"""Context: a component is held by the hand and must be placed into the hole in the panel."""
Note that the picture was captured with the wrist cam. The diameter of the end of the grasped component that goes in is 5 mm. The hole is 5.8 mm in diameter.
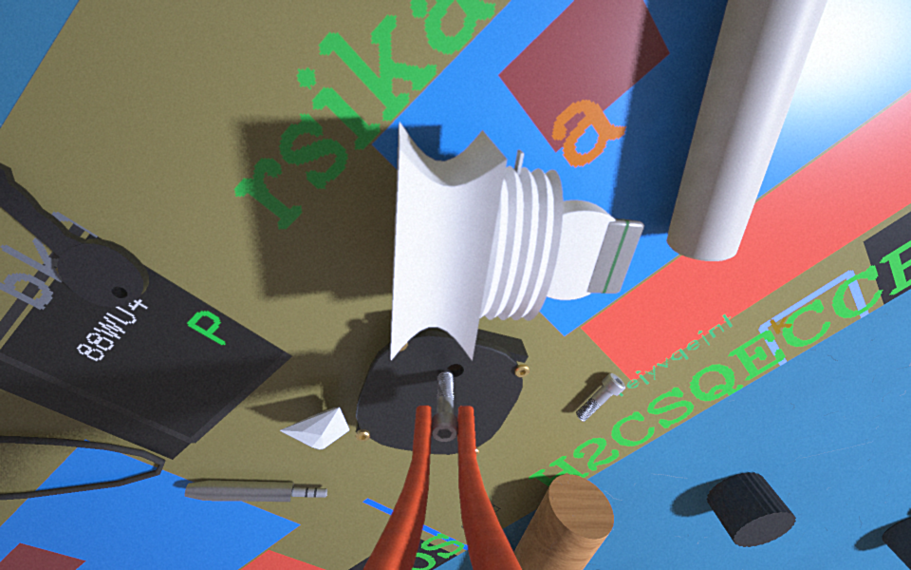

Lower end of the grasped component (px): [445, 377]
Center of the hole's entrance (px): [455, 370]
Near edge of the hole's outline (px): [454, 363]
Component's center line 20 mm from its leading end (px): [444, 427]
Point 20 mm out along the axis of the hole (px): [463, 419]
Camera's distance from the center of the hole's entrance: 13.9 cm
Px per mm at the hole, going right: 3.1
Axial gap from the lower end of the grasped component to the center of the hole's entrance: 1.5 mm
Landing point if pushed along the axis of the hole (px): [444, 373]

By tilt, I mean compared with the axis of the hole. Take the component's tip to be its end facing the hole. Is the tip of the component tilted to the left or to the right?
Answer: The tip is tilted to the right.

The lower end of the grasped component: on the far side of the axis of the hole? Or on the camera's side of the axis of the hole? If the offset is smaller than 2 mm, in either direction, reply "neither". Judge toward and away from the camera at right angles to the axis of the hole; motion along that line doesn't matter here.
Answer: neither
